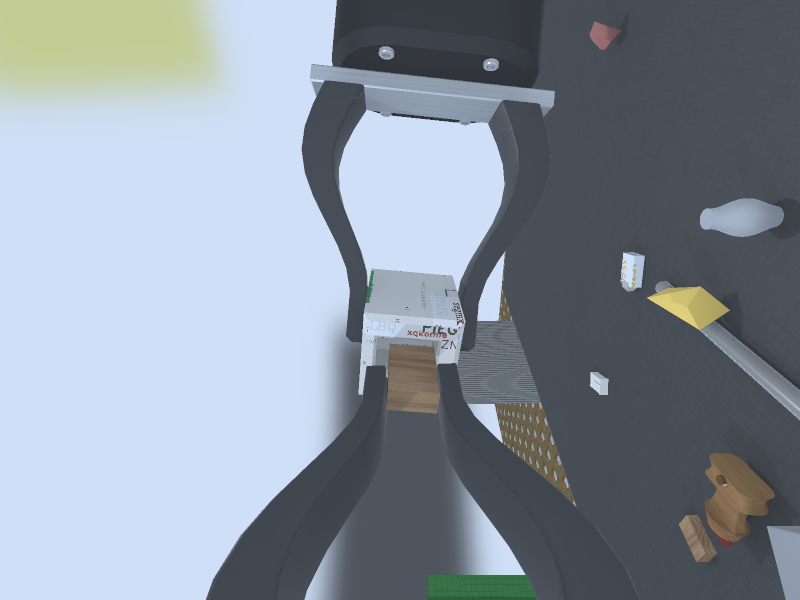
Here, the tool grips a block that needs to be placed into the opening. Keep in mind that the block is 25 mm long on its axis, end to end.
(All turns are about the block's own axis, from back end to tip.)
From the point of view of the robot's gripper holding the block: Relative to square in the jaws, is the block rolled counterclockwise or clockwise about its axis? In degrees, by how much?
Clockwise, 7.8°
